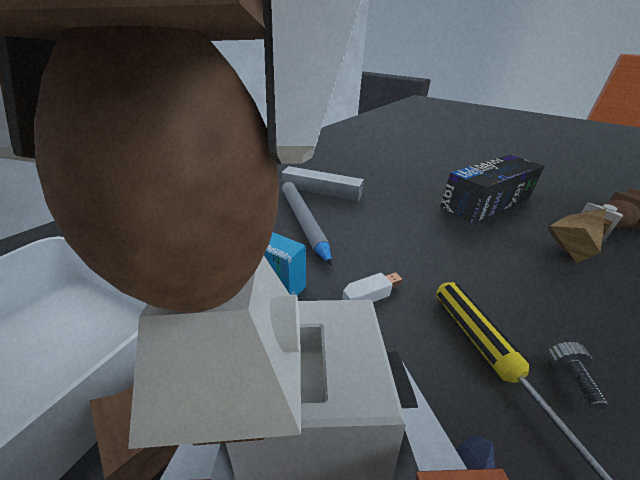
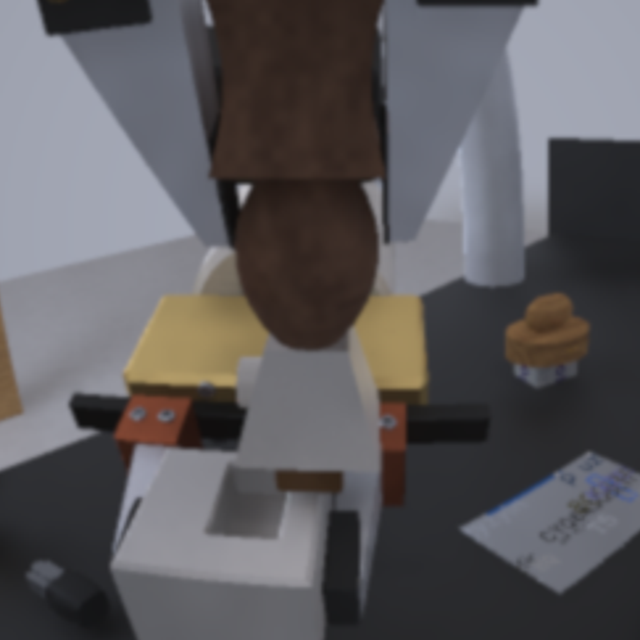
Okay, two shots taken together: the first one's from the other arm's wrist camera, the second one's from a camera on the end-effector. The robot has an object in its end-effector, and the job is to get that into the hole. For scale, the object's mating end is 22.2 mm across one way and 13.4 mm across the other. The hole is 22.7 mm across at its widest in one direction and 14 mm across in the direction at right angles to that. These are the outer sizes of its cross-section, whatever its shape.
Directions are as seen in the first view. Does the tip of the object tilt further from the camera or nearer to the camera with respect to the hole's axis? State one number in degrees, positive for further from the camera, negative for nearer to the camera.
1
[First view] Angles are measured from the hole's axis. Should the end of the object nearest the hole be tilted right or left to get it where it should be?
left
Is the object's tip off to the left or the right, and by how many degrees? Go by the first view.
The right, 2°
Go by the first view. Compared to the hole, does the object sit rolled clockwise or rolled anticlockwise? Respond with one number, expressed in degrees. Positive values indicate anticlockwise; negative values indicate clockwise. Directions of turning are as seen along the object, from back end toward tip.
2
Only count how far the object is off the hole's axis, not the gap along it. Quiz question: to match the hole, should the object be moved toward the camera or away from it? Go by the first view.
Away from it
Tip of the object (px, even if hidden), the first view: (239, 390)
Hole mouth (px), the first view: (295, 358)
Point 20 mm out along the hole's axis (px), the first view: (291, 297)
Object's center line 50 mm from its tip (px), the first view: (177, 168)
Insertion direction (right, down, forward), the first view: [0.00, 0.87, 0.49]
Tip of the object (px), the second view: (313, 461)
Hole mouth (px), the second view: (252, 497)
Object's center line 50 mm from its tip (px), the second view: (307, 239)
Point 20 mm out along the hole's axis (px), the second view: (241, 419)
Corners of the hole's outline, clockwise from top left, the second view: (230, 462), (292, 465), (277, 537), (207, 532)
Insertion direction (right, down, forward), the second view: [0.03, 0.95, 0.30]
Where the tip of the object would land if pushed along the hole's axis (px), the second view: (314, 470)
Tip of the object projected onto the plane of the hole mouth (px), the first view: (240, 397)
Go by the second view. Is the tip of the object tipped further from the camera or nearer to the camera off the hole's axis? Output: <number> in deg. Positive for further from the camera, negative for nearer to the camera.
-1
